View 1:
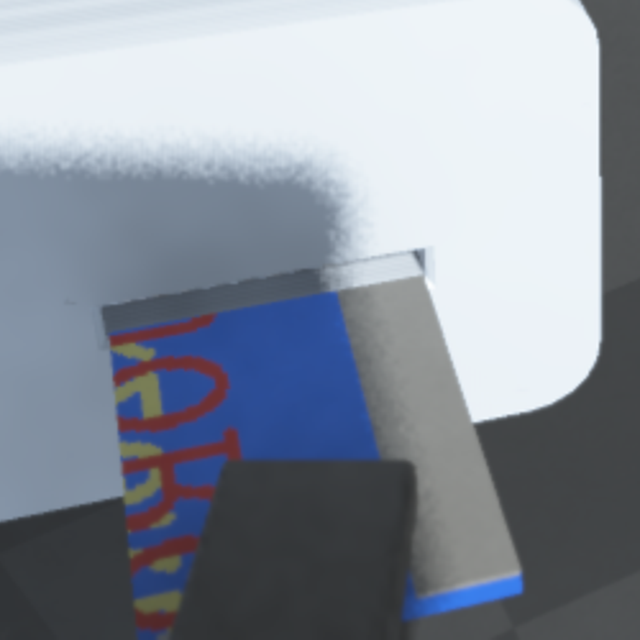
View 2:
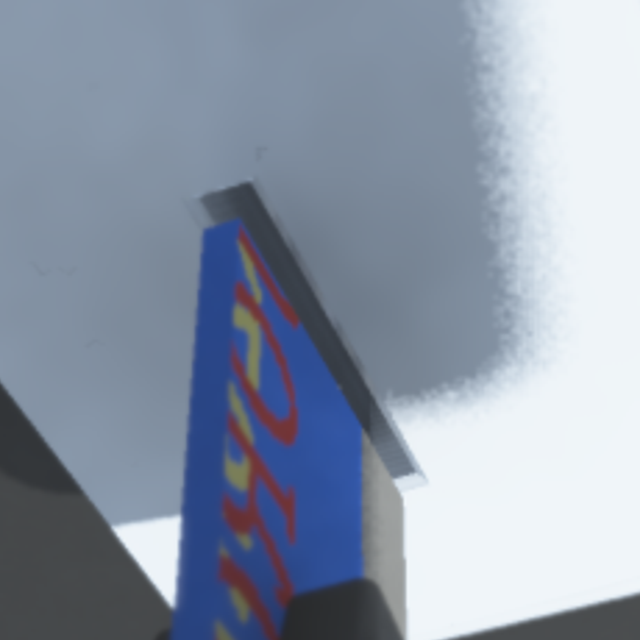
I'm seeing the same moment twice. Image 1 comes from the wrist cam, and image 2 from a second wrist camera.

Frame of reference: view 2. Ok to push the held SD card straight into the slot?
Yes. It's lined up and straight, so guide it straight in.
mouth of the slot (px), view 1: [269, 297]
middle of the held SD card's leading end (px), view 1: [271, 311]
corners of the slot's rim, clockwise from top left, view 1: [100, 312], [425, 253], [427, 282], [106, 342]
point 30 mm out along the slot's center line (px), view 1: [329, 583]
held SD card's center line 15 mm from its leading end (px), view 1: [299, 444]
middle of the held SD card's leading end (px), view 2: [310, 371]
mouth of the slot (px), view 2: [315, 352]
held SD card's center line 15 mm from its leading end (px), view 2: [307, 574]
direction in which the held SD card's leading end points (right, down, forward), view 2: [-0.09, -0.70, 0.70]
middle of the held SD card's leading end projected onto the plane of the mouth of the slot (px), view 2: [311, 353]
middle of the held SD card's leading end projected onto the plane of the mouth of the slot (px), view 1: [268, 299]

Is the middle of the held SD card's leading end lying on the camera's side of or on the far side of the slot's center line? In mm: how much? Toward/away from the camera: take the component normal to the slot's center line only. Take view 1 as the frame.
0 mm
